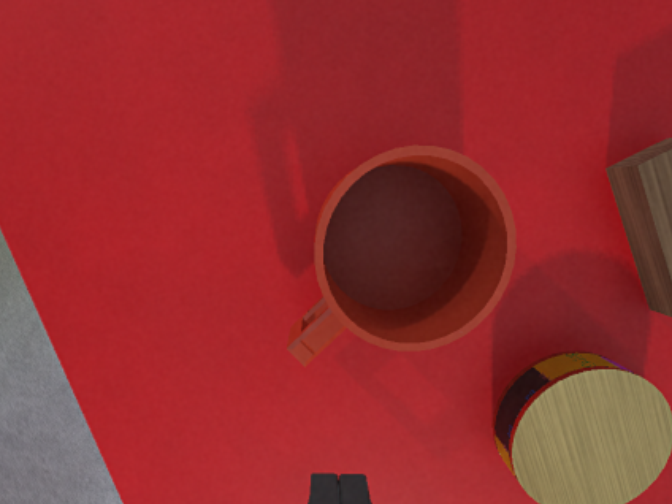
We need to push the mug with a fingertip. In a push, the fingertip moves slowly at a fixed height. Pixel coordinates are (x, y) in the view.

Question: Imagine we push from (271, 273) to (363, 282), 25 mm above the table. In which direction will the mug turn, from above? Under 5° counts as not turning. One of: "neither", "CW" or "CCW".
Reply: CCW
